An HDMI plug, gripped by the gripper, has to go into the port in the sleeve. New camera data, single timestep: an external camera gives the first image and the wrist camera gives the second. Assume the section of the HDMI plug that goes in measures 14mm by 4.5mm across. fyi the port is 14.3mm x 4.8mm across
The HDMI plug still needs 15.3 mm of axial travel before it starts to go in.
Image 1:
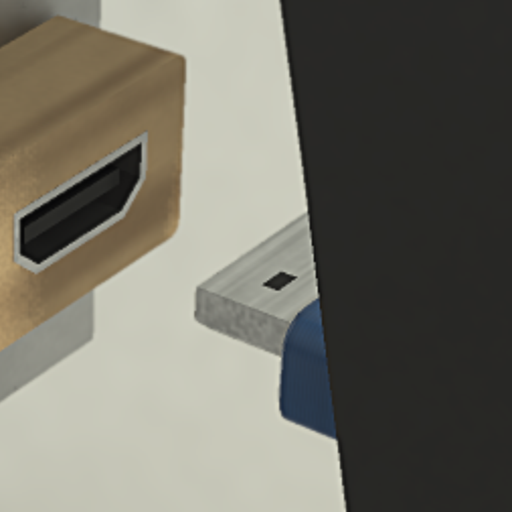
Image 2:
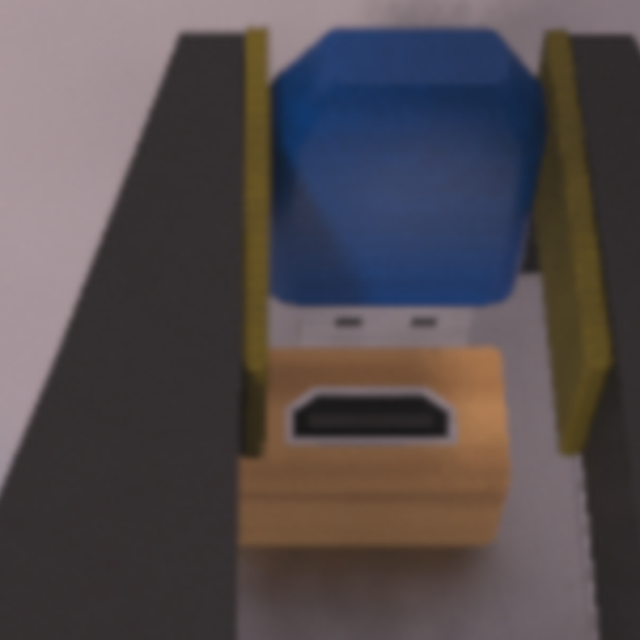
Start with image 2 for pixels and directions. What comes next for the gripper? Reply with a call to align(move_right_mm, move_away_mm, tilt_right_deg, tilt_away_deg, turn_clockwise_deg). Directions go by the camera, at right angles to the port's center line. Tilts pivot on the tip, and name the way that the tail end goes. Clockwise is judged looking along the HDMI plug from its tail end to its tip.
align(0.0, 0.0, 0, 0, 0)
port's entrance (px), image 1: (80, 208)
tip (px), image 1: (252, 272)
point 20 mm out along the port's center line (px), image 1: (308, 293)
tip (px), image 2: (382, 327)
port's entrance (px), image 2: (370, 416)
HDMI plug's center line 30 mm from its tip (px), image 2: (408, 105)
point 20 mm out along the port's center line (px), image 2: (386, 296)
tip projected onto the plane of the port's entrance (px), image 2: (370, 417)
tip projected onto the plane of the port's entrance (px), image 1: (80, 208)
